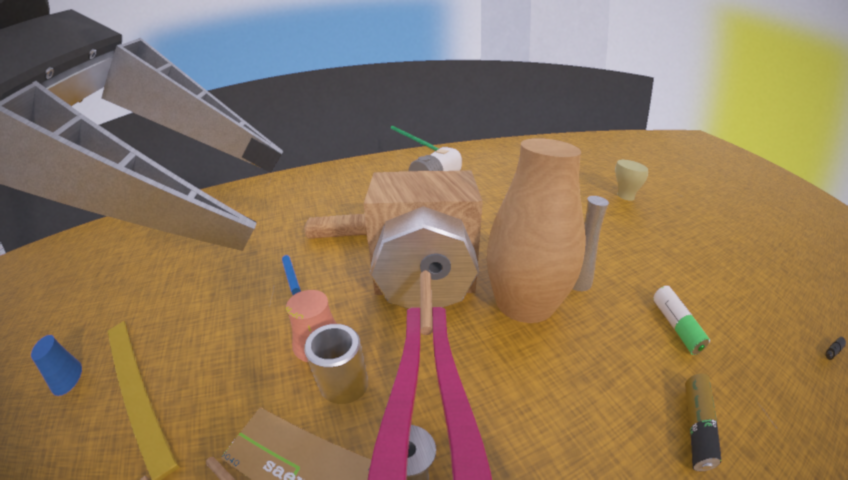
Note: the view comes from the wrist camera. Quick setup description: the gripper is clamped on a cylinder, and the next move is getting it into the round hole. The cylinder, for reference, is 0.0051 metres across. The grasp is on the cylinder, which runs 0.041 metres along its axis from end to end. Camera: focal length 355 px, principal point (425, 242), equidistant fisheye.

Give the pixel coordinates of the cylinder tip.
(425, 271)
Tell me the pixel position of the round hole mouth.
(435, 267)
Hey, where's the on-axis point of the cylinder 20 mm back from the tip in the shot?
(425, 298)
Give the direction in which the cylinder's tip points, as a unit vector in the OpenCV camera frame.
[-0.01, -0.53, 0.85]
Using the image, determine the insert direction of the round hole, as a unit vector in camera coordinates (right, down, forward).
[-0.01, -0.53, 0.85]
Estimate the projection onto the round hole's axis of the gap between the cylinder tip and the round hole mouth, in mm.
5.0 mm
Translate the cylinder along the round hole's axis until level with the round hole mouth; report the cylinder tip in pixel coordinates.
(425, 265)
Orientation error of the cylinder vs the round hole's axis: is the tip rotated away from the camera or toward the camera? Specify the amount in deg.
0°
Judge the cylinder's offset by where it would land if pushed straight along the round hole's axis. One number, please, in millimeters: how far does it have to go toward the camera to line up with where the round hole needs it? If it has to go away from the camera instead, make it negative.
-1.5 mm
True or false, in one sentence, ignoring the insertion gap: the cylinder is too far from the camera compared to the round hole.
False, it is not too far from the camera.
